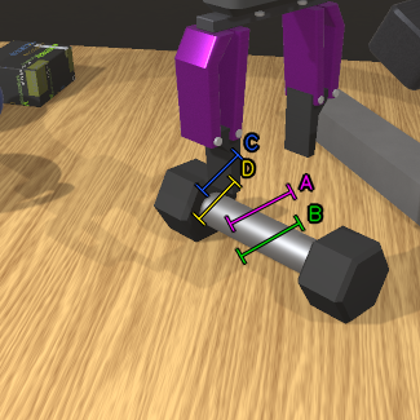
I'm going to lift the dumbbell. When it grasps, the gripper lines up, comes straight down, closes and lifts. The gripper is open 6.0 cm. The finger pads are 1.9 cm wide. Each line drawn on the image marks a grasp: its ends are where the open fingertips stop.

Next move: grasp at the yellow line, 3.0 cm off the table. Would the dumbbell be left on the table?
Yes
